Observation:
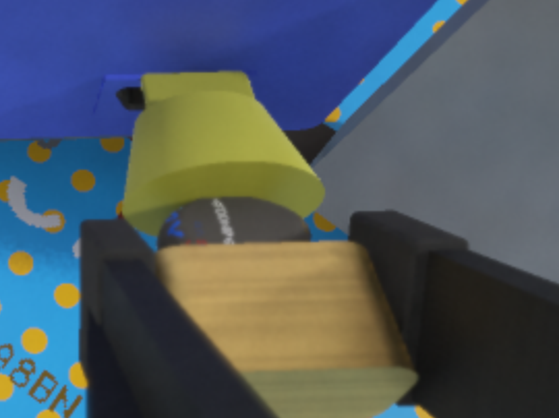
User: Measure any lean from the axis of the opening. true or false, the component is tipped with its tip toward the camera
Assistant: false
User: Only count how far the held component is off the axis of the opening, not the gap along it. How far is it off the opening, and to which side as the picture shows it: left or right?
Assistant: 3.6 mm to the right
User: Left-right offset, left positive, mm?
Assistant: -3.6 mm
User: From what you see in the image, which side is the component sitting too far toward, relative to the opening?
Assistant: The right
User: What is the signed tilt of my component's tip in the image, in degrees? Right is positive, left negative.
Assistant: -5.0°
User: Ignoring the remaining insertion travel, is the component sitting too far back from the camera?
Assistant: No.
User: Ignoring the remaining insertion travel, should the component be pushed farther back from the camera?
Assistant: Yes.
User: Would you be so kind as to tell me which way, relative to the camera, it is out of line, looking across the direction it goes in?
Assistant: Toward the camera
